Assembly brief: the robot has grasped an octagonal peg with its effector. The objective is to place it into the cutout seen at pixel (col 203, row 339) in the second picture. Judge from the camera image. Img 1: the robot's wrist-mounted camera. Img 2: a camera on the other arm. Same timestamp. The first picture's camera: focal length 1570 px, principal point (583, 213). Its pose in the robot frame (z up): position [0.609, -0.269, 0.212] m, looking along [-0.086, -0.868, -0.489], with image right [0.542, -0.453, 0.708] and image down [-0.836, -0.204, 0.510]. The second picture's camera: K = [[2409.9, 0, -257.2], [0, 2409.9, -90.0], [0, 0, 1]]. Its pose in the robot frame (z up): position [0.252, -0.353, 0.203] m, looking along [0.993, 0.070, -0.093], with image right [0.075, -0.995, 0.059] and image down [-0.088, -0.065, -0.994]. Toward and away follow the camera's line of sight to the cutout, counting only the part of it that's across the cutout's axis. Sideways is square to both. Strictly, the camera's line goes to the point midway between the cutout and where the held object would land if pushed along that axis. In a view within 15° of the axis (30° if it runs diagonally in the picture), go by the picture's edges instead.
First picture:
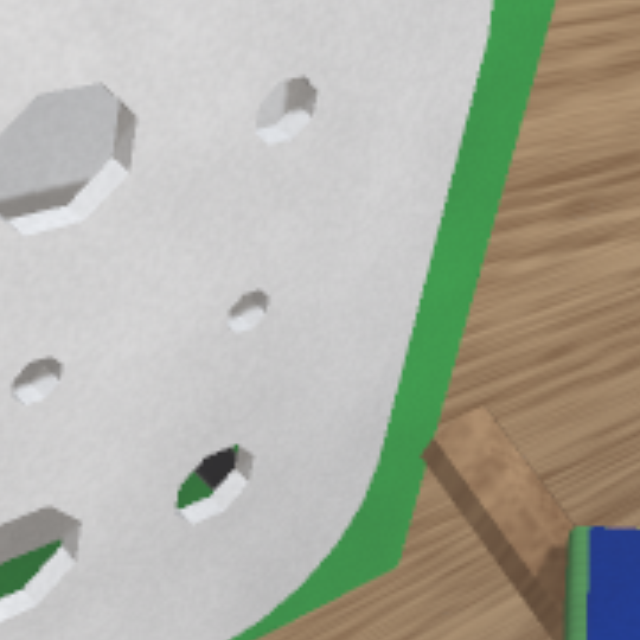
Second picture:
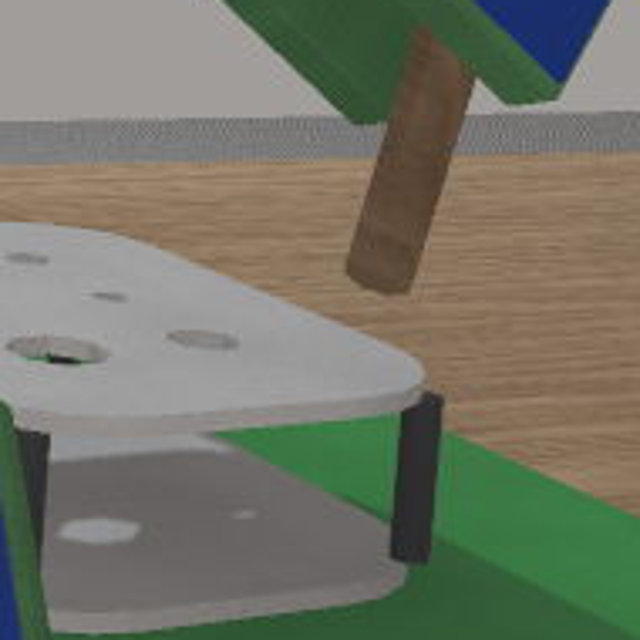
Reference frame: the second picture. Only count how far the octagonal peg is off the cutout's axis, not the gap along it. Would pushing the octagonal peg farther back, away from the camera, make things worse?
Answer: Yes

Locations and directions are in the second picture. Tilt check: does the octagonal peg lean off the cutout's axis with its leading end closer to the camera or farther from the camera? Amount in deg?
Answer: 14 deg farther

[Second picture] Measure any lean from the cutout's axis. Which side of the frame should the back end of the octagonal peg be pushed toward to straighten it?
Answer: Left

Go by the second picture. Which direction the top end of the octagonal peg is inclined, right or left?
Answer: It is inclined to the right.
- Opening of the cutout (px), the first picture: (215, 484)
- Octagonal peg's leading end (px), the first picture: (455, 433)
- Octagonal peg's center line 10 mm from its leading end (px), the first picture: (509, 506)
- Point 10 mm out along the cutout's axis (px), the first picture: (276, 546)
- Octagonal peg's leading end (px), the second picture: (378, 277)
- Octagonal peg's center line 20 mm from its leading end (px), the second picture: (419, 142)
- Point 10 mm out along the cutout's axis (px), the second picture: (209, 262)
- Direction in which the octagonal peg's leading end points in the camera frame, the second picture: [-0.17, 0.92, 0.36]
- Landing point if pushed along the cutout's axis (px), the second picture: (373, 327)
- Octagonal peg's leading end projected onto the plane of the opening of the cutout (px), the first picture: (415, 399)

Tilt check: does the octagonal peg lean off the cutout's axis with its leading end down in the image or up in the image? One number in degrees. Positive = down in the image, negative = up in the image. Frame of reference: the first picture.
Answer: -12

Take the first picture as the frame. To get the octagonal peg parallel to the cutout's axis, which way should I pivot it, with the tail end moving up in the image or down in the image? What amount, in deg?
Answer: 12 deg up

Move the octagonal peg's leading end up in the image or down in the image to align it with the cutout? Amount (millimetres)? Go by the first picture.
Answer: 20.4 mm down

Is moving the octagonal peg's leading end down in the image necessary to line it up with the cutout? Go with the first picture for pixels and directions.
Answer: Yes
